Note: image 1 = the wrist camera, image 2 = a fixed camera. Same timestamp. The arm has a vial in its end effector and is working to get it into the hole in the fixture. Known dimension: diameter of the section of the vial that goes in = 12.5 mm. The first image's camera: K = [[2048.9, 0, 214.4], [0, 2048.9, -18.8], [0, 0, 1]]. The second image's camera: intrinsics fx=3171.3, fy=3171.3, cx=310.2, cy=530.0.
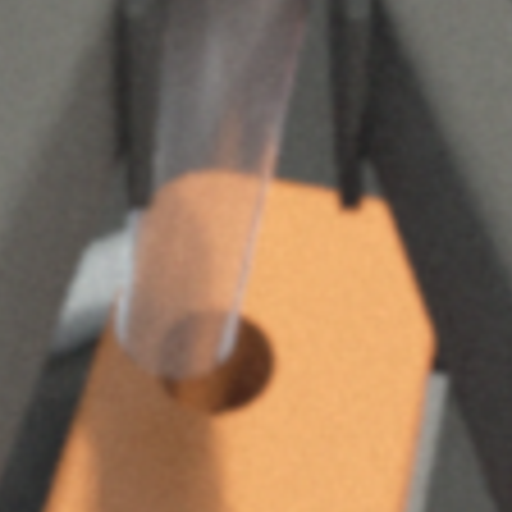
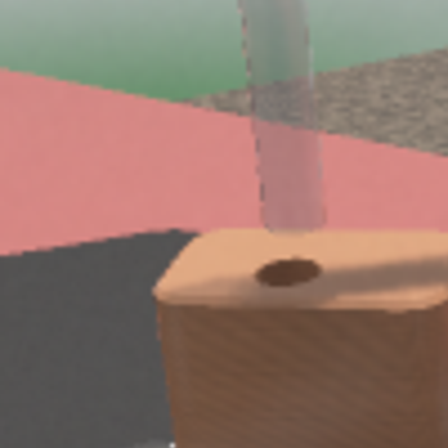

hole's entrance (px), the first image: (215, 361)
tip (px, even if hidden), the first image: (174, 331)
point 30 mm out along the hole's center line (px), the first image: (214, 206)
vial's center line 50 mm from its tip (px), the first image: (229, 32)
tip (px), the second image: (296, 227)
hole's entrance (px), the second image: (287, 272)
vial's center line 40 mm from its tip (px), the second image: (275, 26)
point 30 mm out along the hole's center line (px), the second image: (271, 131)
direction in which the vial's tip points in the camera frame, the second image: [0.10, 0.93, 0.36]
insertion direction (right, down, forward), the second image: [0.10, 0.88, 0.47]
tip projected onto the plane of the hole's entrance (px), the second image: (302, 280)
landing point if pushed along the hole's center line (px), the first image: (176, 385)
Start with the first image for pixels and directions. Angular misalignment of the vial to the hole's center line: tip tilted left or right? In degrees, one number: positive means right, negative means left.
-7
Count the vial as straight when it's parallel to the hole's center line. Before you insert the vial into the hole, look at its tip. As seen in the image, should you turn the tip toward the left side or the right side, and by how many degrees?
The right side, 7 degrees
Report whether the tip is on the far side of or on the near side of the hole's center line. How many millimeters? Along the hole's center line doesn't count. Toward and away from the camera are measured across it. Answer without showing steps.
near side, 3.0 mm
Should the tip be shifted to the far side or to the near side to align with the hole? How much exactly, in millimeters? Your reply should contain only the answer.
far side, 3.0 mm
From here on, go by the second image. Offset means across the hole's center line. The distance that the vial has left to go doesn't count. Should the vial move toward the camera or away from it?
away
